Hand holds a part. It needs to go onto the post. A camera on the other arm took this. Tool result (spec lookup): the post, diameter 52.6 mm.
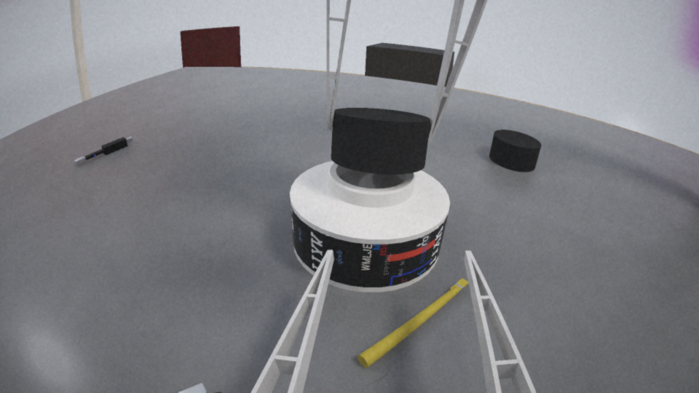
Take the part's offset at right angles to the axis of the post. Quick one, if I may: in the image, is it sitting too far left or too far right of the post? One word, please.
right
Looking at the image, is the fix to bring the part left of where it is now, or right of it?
The fix is to bring it left.
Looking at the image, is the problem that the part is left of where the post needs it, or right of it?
It's right of it.
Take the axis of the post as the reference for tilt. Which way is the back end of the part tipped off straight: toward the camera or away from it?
The back end is tipped away from the camera.
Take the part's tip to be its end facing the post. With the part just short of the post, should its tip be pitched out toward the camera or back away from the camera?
Back away from the camera
